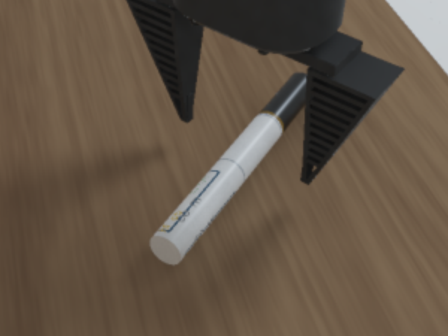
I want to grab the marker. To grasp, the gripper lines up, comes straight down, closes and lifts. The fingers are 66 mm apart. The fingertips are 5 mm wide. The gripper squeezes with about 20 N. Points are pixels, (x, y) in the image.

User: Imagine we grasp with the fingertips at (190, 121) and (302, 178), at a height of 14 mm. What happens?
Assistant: It slips out of the fingers as they lift.
